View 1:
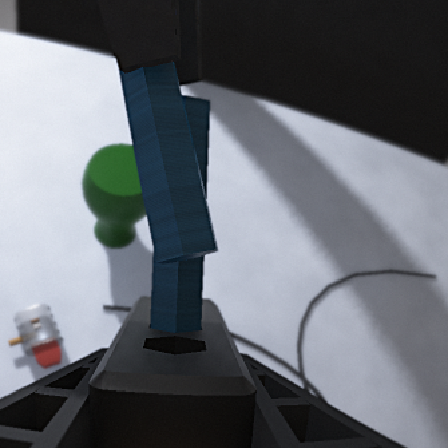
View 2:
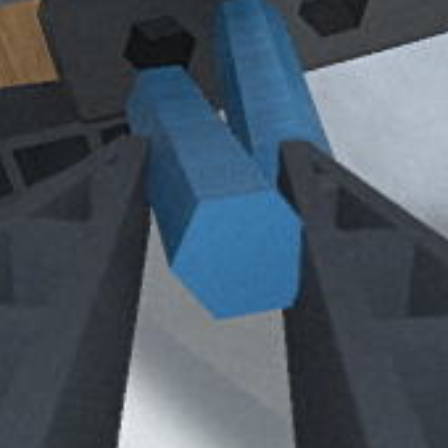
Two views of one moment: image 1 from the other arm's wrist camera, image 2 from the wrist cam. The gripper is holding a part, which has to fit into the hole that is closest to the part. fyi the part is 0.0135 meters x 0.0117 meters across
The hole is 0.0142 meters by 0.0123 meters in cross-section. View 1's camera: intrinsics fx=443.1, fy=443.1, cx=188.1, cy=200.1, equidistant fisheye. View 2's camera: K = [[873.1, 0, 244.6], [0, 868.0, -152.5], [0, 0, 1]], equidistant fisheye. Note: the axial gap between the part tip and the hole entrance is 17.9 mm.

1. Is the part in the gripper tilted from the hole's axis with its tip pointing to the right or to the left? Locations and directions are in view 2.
Left
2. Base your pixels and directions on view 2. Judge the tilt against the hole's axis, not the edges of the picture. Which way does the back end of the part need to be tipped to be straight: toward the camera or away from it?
The back end needs to be tipped away from the camera.
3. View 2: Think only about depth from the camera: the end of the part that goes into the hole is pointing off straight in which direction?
Away from the camera
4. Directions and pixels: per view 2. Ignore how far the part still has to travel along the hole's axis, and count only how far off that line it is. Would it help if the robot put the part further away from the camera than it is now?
No
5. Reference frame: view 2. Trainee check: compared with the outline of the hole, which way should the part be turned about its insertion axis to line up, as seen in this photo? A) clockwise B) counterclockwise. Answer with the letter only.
B
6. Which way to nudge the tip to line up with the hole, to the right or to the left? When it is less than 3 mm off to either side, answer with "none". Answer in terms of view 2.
none
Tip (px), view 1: (188, 257)
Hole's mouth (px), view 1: (175, 344)
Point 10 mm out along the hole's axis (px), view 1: (177, 296)
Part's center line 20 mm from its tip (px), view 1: (167, 161)
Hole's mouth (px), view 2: (159, 48)
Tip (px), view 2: (164, 101)
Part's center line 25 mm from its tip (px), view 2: (181, 135)
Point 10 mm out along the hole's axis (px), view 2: (160, 71)
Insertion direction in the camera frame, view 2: [-0.10, -0.19, 0.98]
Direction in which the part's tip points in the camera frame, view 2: [-0.19, 0.09, 0.98]
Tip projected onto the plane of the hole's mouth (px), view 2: (163, 57)
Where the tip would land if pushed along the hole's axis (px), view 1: (184, 344)
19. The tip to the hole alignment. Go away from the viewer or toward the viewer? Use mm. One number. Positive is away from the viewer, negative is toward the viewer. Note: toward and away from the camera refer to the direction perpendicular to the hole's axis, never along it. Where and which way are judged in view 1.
-0.2
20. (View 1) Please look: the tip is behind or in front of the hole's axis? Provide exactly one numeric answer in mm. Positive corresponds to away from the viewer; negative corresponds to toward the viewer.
+0.2
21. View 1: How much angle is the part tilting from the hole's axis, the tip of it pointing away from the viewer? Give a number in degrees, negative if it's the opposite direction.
-9
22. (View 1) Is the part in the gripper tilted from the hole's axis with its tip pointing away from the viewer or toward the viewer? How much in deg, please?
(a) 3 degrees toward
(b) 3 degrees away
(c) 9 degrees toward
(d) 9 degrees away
c
